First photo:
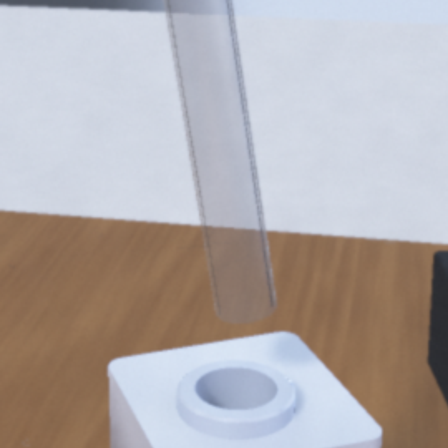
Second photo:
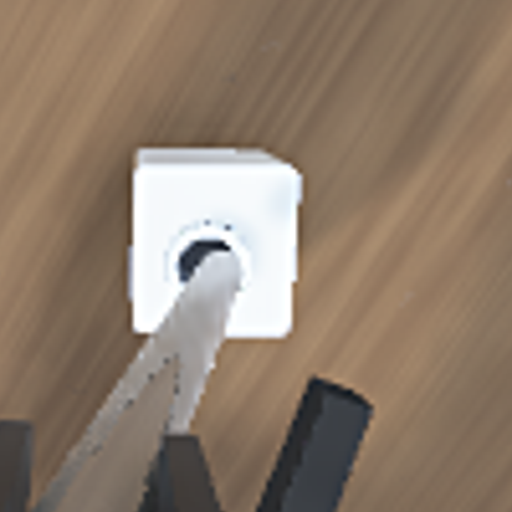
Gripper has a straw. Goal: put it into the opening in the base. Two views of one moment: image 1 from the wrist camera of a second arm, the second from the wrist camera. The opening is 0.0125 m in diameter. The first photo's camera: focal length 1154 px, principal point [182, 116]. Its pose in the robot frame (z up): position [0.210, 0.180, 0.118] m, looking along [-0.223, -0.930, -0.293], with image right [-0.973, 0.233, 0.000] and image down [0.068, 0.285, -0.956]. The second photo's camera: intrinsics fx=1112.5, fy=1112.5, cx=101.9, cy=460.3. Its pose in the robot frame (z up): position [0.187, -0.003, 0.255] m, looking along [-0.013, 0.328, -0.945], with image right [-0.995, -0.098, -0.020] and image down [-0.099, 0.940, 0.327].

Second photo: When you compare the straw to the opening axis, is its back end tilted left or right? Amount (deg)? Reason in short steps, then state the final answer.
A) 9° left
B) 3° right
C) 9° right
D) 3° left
Leading end at [221, 274]
50 mm back along its center line: [194, 325]
If it were straight, that would be at [248, 331]
The difference has a component of 53.4 px left
At about 6.66 px/mm, that's 53.4 / 6.66 = 8.0 mm
Its back end leans asin(8.0 / 50) = 9° that way, so its leading end points right
Answer: A
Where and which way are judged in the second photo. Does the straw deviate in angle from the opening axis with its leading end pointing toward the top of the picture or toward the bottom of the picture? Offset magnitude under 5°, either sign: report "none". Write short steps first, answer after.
Leading end at [221, 274]
50 mm back along its center line: [194, 325]
If it were straight, that would be at [248, 331]
The difference has a component of 4.4 px toward the top of the picture
At about 6.55 px/mm, that's 4.4 / 6.55 = 0.7 mm
Its back end leans asin(0.7 / 50) = 1° that way, so its leading end points toward the bottom of the picture
Answer: none
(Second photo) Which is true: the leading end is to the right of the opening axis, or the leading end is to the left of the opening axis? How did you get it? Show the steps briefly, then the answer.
Leading end at [221, 274], opening at [207, 267]
Gap along the axis ≈ 12.7 mm
Pushed straight in, it lands at [216, 264]
Its miss has a component of 8.3 px right
Scale that way ≈ 4.92 px/mm
Offset = 8.3 / 4.92 = 1.7 mm
Answer: Right
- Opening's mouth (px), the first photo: [236, 388]
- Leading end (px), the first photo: [246, 307]
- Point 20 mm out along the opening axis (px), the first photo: [238, 266]
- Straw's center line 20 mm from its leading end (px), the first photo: [226, 184]
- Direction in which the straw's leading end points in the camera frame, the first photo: [0.16, 0.93, 0.33]
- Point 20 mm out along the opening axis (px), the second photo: [215, 285]
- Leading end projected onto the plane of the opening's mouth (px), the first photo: [244, 383]
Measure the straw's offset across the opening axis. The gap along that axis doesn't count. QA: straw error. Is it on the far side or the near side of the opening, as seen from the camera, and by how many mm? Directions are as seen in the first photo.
Far side, 1.3 mm
